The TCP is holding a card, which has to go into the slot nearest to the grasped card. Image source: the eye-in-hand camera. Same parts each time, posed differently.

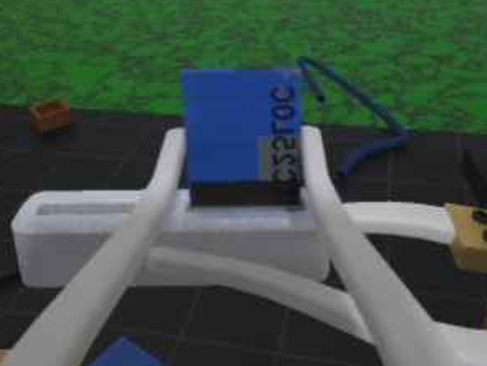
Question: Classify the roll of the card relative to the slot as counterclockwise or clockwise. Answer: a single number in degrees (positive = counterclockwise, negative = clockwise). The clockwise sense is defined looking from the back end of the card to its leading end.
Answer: 0

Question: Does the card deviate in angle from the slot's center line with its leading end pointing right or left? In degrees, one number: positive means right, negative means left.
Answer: 0

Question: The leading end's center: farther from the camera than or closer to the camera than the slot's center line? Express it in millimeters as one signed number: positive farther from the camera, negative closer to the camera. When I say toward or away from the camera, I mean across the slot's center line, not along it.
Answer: 0

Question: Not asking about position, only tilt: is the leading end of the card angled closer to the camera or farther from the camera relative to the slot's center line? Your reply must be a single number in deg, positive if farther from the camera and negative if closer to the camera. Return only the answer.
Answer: 0
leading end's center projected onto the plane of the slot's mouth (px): (245, 204)

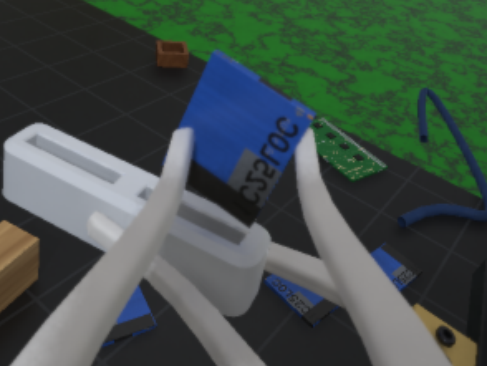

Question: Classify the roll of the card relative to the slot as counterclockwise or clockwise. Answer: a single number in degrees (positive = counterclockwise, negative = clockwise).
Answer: -1

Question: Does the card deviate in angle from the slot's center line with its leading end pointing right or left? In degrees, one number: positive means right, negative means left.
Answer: -12

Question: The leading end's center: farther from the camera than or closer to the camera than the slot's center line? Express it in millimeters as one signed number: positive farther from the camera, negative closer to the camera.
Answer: +1

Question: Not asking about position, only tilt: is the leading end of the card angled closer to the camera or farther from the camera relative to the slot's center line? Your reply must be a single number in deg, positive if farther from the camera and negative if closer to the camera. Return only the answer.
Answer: +3
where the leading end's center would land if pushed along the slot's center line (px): (203, 212)

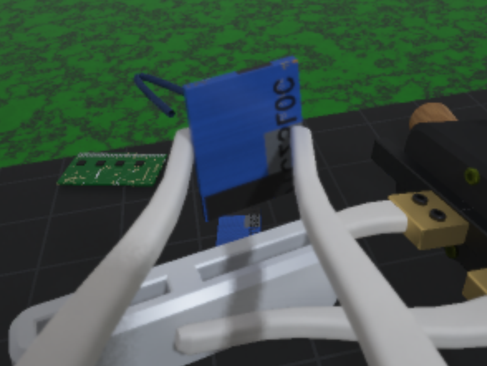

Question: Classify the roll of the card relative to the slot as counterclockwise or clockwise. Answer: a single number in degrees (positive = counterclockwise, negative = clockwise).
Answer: 0

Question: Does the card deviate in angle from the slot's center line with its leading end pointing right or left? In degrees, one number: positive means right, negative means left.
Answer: +3

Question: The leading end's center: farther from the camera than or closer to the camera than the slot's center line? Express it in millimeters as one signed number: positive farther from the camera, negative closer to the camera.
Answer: +4

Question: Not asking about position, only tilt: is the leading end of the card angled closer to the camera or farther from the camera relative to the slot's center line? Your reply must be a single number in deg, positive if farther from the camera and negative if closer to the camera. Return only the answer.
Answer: +2
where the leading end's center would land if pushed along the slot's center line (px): (258, 239)

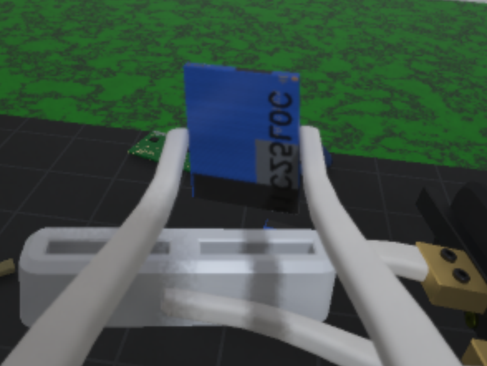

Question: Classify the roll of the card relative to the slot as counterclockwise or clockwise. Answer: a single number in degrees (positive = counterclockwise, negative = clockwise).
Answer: -24

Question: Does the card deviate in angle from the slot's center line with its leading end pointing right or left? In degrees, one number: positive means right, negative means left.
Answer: +8

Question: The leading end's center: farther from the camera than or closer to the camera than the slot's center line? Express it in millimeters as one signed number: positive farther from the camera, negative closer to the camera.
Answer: -1

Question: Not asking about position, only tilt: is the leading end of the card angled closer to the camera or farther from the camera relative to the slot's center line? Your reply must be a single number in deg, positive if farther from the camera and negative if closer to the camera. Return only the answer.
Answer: +2
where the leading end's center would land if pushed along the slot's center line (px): (240, 246)
